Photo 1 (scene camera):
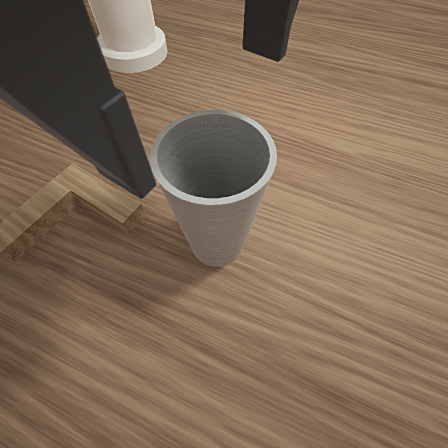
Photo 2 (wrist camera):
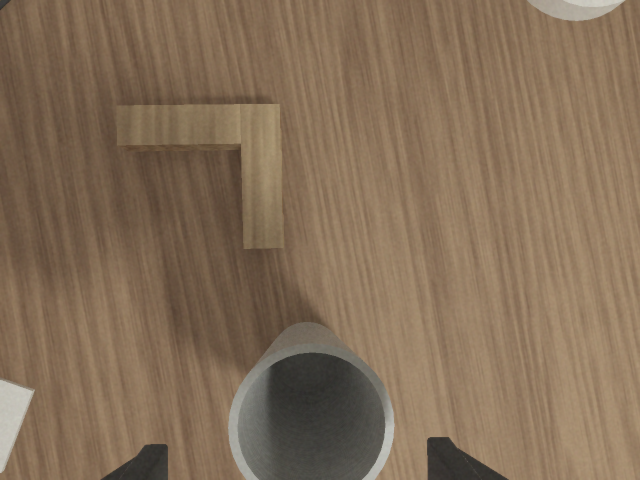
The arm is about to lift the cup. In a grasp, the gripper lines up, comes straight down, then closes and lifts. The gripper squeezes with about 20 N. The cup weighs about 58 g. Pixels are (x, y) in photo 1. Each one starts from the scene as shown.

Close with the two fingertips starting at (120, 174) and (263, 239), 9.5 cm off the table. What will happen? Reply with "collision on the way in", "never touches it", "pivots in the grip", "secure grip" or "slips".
slips

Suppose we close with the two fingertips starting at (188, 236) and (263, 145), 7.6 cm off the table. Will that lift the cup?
Yes

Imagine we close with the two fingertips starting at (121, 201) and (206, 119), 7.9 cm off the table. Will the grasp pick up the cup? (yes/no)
no

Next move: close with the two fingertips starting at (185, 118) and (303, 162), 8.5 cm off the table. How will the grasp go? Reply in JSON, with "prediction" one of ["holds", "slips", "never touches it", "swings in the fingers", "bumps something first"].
{"prediction": "slips"}

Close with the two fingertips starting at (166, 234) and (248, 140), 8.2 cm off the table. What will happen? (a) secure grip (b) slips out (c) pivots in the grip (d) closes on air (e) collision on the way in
a

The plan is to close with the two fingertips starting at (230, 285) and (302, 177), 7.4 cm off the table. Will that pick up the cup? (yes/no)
no

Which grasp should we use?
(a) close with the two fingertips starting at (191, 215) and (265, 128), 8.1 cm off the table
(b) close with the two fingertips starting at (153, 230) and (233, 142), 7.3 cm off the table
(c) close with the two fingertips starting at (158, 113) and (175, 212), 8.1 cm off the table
(b)

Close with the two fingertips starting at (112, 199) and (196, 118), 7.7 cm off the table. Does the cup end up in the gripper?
No.
